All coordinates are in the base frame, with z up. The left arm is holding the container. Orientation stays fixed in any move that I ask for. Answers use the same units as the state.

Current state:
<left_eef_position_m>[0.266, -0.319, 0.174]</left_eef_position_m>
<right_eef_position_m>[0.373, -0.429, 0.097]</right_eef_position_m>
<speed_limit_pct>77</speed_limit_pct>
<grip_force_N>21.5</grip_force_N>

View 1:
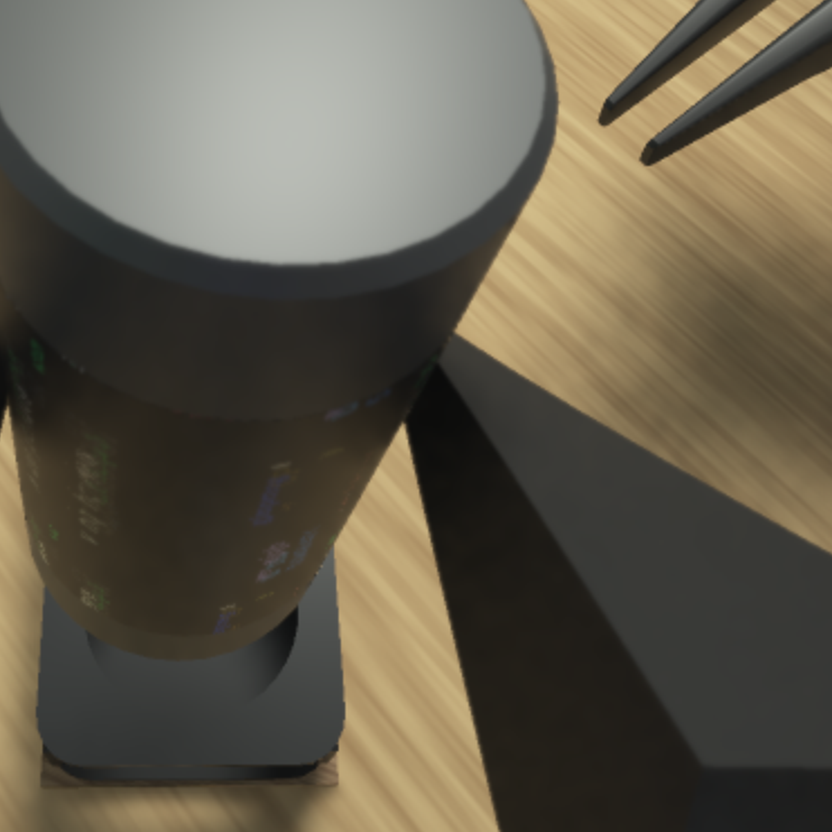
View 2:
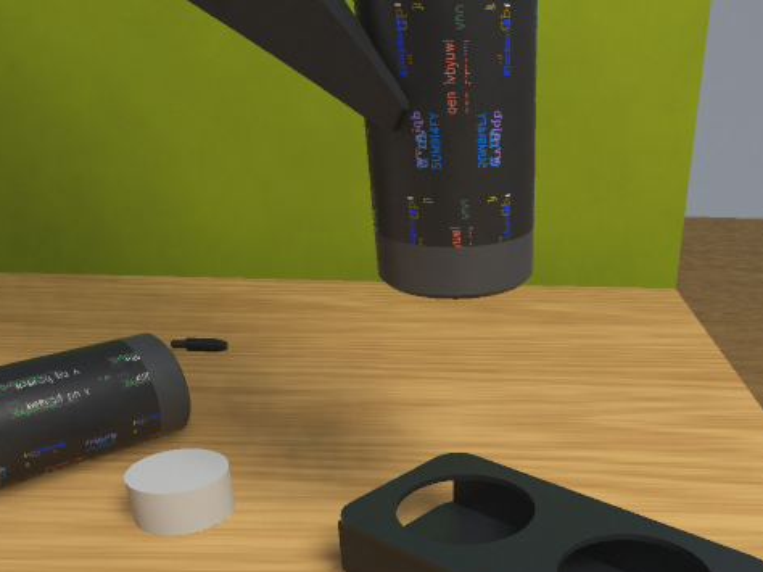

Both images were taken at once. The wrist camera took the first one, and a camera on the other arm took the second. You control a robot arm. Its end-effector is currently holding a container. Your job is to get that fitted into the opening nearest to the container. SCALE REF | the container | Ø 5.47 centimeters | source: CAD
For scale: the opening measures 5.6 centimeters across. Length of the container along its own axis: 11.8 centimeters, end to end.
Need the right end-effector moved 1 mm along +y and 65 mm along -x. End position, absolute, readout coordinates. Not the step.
[0.308, -0.428, 0.097]
